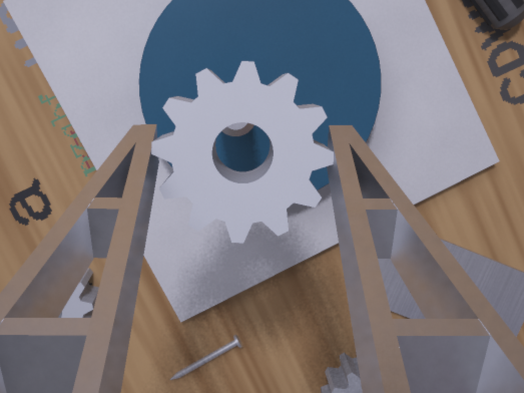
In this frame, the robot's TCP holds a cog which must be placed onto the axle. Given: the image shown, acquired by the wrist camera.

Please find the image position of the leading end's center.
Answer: (242, 144)
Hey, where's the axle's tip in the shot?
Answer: (235, 116)
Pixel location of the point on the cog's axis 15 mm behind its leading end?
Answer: (242, 151)
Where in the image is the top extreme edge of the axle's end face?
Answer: (235, 102)
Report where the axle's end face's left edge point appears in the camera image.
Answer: (222, 116)
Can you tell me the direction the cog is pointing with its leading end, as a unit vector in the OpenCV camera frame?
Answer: [-0.01, -0.10, 1.00]
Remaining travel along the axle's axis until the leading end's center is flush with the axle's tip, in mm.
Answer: Can't tell exactly from nearly end-on: roughly 24 to 44 mm. A look from the side would settle it.
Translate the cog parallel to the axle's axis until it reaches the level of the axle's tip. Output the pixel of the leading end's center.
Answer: (238, 125)
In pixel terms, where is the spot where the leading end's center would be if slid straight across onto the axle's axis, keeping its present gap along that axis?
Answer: (239, 133)
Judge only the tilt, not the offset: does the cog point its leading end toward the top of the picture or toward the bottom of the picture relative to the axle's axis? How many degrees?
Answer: down, 3°
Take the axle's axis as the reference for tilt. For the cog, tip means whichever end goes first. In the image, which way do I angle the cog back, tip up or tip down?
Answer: Tip up
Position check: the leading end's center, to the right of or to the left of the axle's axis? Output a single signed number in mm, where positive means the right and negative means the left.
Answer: 0.7
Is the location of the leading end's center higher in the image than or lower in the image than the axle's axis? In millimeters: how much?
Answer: lower, 2.4 mm
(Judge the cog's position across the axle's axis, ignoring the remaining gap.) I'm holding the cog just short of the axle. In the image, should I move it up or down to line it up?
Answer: up
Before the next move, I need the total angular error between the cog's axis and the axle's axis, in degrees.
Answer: 3°
